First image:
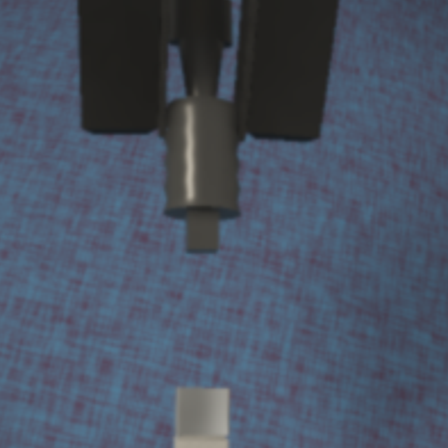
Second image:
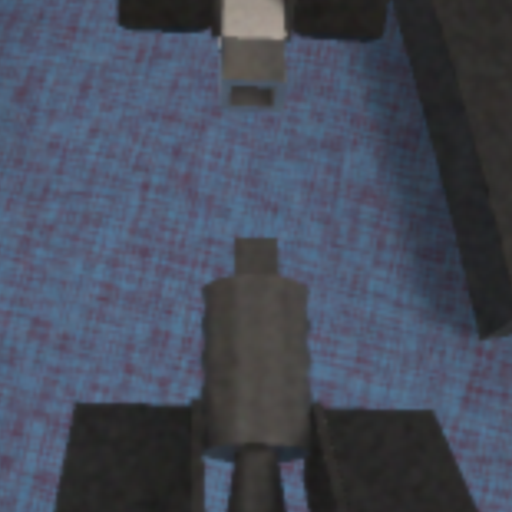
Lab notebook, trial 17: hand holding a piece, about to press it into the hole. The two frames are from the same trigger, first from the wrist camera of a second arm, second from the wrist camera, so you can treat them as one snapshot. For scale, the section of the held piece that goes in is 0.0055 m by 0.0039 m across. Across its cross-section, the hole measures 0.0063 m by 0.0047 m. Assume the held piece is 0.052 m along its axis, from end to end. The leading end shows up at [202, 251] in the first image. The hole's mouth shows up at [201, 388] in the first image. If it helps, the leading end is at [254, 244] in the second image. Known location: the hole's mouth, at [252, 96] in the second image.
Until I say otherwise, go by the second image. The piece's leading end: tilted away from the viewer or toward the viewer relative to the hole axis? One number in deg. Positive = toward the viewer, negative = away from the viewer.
0
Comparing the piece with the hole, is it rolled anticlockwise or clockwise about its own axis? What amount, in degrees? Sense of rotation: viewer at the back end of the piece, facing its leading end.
Can't tell exactly from this view: probably between 14° clockwise and 20° anticlockwise. I'd look again from closer, or from another side.
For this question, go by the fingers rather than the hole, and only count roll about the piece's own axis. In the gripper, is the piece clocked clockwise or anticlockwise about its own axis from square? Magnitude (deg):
Can't tell exactly from this view: somewhere between 20° clockwise and 13° anticlockwise. A closer look or another angle would help.
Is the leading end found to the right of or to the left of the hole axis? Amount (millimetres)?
0 mm
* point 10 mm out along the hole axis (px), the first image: [201, 329]
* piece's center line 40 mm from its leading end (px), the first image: [200, 48]
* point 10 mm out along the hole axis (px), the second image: [253, 155]
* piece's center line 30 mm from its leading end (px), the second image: [256, 475]
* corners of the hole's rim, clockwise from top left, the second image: [231, 85], [276, 87], [273, 107], [228, 105]
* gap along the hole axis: 24 mm
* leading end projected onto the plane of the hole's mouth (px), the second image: [252, 96]
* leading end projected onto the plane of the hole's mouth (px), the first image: [201, 388]
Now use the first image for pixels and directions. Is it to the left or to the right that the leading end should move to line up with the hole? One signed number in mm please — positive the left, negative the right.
0
